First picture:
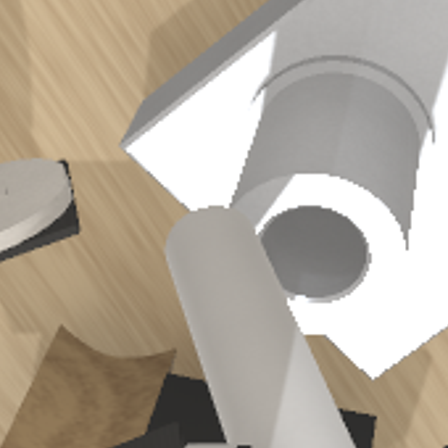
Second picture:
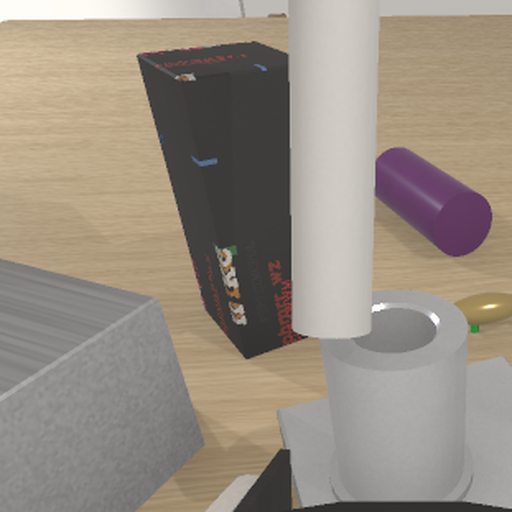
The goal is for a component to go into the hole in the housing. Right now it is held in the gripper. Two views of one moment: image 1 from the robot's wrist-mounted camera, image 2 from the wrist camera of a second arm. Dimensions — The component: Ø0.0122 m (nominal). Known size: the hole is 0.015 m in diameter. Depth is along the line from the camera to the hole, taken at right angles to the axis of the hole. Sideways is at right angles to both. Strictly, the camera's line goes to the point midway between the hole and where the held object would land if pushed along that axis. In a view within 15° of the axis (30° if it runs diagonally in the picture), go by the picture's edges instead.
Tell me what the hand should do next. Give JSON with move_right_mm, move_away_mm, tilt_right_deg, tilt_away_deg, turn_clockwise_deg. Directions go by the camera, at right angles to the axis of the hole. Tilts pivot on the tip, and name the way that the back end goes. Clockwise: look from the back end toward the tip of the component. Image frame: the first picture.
{"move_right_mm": 13.5, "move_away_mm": 1.2, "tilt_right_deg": -18, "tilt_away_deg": 9, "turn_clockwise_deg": 0}
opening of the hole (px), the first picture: (312, 255)
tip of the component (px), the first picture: (211, 246)
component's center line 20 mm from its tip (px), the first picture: (239, 315)
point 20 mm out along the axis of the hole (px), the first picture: (293, 335)
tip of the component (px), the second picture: (332, 328)
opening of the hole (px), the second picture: (394, 326)
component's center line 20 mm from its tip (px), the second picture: (333, 197)
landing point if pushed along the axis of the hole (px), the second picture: (336, 360)
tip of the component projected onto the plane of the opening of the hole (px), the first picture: (219, 223)
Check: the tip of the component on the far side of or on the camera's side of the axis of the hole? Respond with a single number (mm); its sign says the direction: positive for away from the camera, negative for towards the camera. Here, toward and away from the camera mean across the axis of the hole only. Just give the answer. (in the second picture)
-8.8
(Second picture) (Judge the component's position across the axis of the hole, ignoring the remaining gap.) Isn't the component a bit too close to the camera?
Yes
